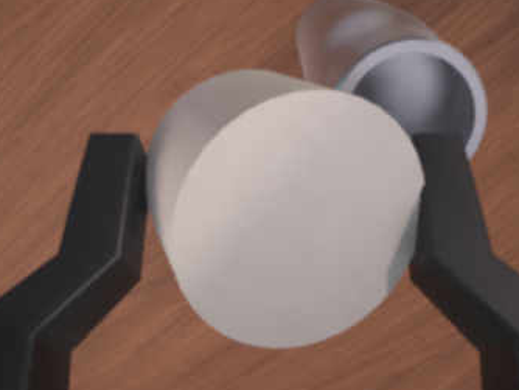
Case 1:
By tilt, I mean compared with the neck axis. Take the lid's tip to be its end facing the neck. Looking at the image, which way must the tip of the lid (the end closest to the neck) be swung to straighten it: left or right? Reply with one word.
right

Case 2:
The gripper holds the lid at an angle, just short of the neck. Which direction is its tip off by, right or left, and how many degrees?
Left, 22 degrees

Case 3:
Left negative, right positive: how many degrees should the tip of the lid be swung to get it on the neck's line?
22°

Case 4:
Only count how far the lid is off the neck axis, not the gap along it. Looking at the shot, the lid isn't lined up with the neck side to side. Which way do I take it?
Right

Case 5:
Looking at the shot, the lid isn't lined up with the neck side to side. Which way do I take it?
Right
